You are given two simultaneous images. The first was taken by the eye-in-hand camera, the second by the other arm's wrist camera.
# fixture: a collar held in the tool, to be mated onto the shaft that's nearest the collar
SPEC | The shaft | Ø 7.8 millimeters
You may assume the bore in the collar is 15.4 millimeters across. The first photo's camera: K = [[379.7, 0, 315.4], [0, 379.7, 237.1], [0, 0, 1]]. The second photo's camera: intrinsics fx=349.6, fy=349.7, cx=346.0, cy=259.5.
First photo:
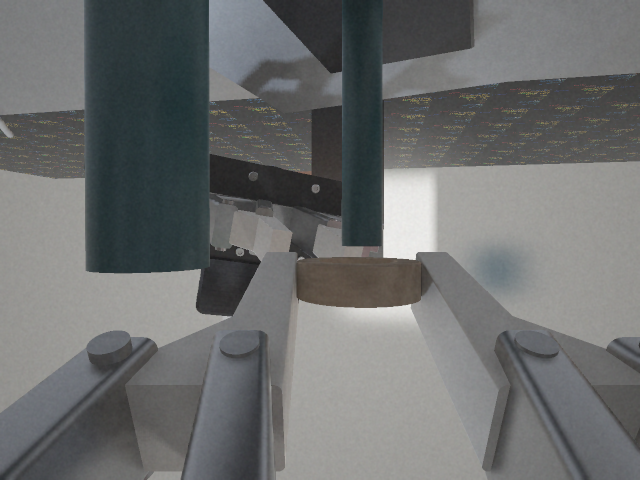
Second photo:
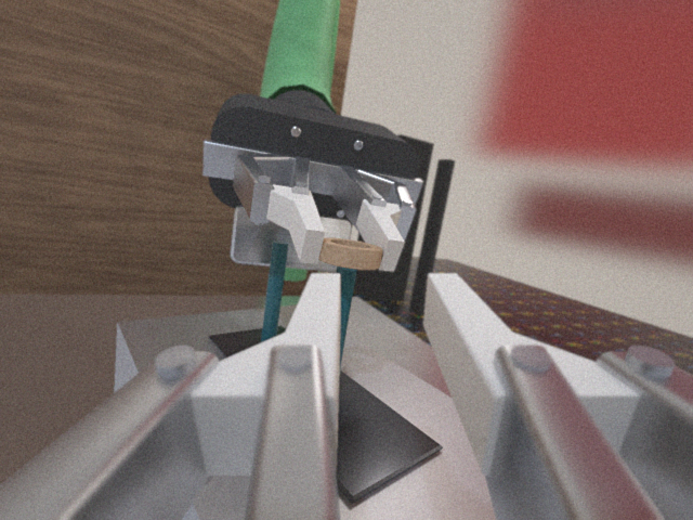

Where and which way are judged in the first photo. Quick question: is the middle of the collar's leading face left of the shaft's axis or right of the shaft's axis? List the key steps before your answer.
Leading end at (357, 260), shaft at (361, 245)
Gap along the axis ≈ 3.0 mm
Pushed straight on, it lands at (357, 245)
Its miss has a component of 4.1 px left
Scale that way ≈ 5.16 px/mm
Offset = 4.1 / 5.16 = 0.8 mm
So: left

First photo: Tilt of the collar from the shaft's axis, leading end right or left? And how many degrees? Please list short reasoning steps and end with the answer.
Leading end at (357, 260)
10 mm back along its center line: (357, 311)
If it were straight, that would be at (357, 311)
The difference has a component of 0.0 px left
At about 5.08 px/mm, that's 0.0 / 5.08 = 0.0 mm
Its back end leans asin(0.0 / 10) = 0° that way
So: 0 degrees
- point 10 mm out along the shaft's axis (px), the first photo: (361, 297)
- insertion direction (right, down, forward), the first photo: [0.00, -1.00, -0.01]
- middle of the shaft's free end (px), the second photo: (346, 268)
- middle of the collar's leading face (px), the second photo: (348, 262)
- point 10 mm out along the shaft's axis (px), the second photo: (350, 243)
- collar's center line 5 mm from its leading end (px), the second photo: (350, 249)
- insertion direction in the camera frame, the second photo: [-0.16, 0.97, 0.17]
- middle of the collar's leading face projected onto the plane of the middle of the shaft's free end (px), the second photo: (346, 269)
